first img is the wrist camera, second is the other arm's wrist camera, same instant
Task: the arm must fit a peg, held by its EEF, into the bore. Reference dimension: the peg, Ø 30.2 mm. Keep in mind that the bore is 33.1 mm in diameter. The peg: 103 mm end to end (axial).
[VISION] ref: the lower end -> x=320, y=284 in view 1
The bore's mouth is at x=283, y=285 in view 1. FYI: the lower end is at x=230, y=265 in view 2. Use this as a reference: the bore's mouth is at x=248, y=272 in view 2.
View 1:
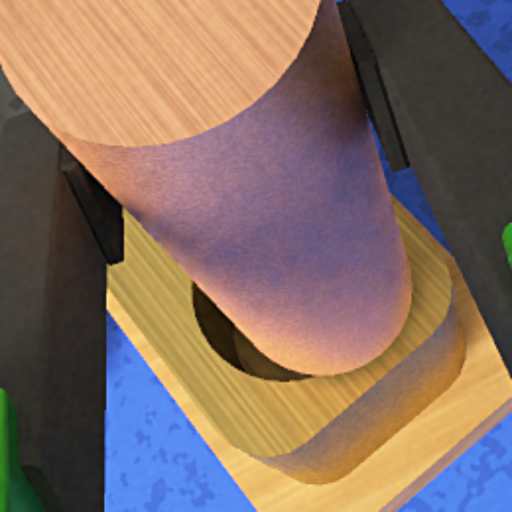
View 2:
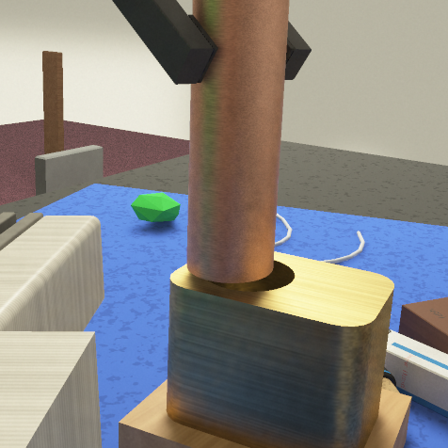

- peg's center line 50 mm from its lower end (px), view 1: x=264, y=187
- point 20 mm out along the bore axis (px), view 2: x=251, y=218
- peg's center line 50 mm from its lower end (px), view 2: x=236, y=124
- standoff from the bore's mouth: 3.1 mm
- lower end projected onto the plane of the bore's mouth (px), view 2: x=229, y=273
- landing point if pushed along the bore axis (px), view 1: x=323, y=289
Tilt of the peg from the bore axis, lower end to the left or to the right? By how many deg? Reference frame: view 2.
right, 1 degree
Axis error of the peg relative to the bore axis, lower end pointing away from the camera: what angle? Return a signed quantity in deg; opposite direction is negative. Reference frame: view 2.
1
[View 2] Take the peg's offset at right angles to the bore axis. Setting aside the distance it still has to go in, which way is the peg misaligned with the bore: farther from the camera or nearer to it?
Nearer
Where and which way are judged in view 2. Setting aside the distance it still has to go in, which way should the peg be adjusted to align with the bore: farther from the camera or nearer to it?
Farther
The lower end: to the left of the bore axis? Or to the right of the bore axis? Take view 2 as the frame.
left
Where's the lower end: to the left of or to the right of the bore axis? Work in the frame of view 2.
left
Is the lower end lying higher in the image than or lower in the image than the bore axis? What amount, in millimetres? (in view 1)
lower, 1.3 mm
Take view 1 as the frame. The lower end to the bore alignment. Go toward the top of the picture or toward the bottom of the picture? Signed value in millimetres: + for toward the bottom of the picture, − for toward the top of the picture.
-1.3
